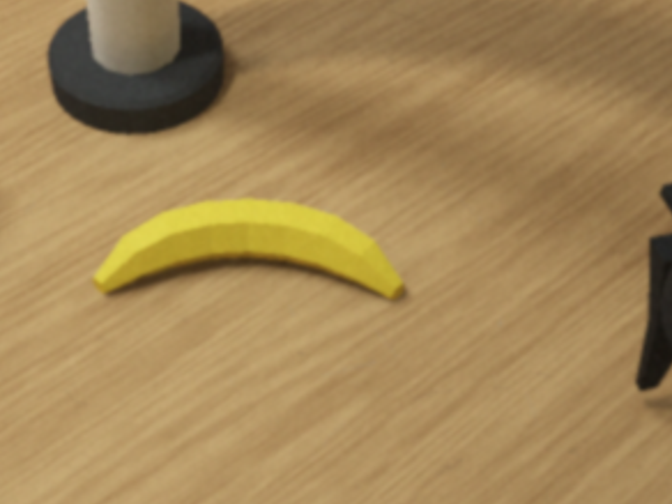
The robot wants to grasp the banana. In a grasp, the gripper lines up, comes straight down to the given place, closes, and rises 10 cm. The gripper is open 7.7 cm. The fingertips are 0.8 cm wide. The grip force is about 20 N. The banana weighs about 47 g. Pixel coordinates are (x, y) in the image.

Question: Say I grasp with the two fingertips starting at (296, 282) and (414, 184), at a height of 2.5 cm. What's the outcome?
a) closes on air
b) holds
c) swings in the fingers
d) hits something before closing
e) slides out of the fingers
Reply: a
